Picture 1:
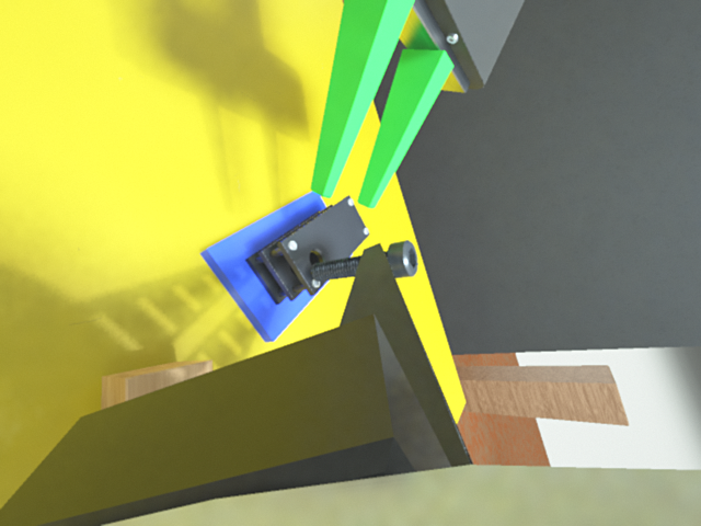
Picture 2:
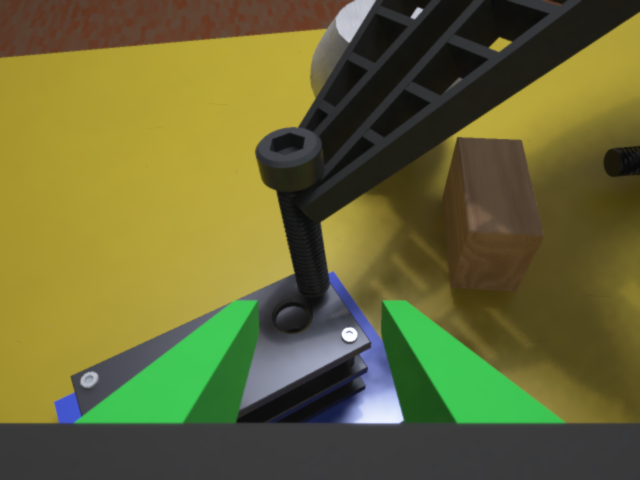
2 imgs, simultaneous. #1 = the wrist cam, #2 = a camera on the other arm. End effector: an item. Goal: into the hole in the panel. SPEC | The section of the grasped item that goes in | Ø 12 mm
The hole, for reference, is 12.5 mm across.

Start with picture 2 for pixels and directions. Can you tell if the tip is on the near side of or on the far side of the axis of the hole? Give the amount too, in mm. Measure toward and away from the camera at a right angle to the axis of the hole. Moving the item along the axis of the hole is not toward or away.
far side, 9 mm
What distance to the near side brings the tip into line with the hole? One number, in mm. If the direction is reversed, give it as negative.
+9
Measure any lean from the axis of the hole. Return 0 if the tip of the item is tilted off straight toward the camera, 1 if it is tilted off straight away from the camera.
0
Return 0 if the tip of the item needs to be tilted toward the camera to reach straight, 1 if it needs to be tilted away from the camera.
1
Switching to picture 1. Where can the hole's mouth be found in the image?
(317, 259)
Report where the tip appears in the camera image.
(317, 272)
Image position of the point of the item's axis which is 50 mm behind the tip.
(392, 261)
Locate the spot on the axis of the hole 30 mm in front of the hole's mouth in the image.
(352, 246)
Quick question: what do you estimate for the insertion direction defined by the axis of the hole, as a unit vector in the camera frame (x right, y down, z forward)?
[-0.75, 0.24, 0.61]
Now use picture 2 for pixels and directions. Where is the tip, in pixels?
(313, 285)
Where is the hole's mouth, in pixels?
(292, 315)
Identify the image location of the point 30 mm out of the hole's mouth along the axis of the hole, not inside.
(287, 266)
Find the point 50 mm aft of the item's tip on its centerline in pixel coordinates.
(293, 174)
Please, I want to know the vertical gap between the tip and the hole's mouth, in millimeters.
5 mm
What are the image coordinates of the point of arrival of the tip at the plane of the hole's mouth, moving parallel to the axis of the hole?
(314, 292)
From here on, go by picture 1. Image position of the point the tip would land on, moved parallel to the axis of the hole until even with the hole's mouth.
(312, 274)
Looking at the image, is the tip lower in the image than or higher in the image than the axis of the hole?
lower
